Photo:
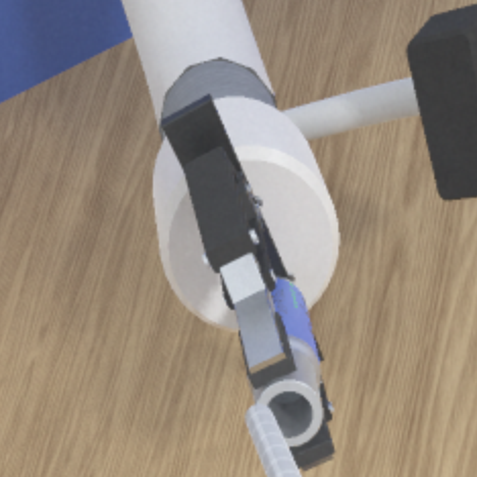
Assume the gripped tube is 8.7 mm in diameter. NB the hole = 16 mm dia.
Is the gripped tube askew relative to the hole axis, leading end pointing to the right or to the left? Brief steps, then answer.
Leading end at (259, 417)
30 mm back along its center line: (277, 460)
If it were straight, that would be at (261, 460)
The difference has a component of 15.5 px to the right
At about 3.54 px/mm, that's 15.5 / 3.54 = 4.4 mm
Its rear end leans asin(4.4 / 30) = 8° that way, so its leading end points to the left
Answer: left
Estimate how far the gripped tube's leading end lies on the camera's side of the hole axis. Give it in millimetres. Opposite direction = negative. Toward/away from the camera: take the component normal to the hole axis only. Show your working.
Leading end at (259, 417), hole at (289, 414)
Gap along the axis ≈ 19.2 mm
Pushed straight in, it lands at (257, 394)
Its miss has a component of 23.5 px nearer to the camera
Scale that way ≈ 2.98 px/mm
Offset = 23.5 / 2.98 = 7.9 mm
Answer: 7.9
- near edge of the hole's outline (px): (287, 391)
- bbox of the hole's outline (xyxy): [265, 391, 312, 437]
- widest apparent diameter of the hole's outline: 48 px
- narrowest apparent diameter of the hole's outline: 46 px
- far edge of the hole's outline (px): (291, 437)
